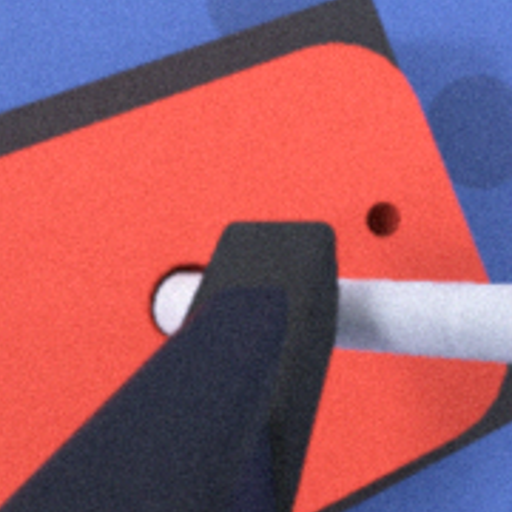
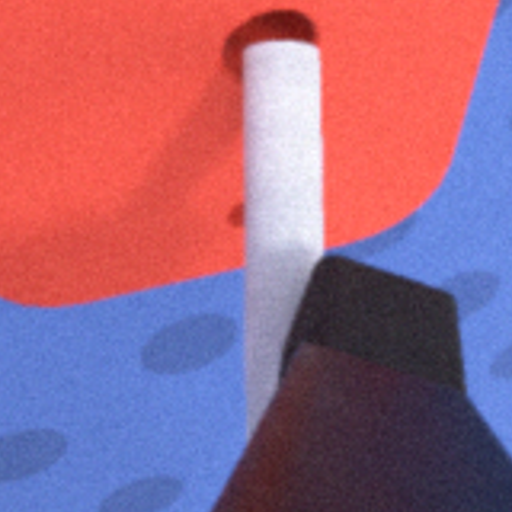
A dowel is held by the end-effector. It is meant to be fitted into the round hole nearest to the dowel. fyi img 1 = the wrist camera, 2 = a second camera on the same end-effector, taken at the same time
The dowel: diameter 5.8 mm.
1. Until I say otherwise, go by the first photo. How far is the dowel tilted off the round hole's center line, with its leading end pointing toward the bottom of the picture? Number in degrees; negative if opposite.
-2

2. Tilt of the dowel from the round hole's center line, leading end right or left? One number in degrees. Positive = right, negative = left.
-31

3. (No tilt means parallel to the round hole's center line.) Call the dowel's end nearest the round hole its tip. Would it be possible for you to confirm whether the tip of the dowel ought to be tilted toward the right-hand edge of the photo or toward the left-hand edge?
It ought to be tilted toward the right-hand edge.

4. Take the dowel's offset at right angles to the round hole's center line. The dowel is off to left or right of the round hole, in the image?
Left

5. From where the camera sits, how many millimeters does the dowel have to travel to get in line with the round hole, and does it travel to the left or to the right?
1.1 mm, to the right
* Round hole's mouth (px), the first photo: (190, 302)
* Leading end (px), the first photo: (181, 304)
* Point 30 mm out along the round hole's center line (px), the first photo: (232, 304)
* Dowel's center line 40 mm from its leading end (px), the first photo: (498, 322)
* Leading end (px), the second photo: (281, 53)
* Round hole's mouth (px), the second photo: (269, 48)
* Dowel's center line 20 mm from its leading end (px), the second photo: (284, 315)
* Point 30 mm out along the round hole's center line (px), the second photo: (418, 368)
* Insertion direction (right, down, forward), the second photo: [-0.38, -0.74, 0.55]
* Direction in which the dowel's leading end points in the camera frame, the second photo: [-0.04, -0.97, 0.23]
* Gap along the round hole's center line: 1.6 mm
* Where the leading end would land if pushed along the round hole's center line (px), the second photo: (274, 38)
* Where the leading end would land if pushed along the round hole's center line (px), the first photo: (179, 304)

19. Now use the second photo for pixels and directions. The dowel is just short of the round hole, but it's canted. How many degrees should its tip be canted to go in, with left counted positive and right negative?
+23°
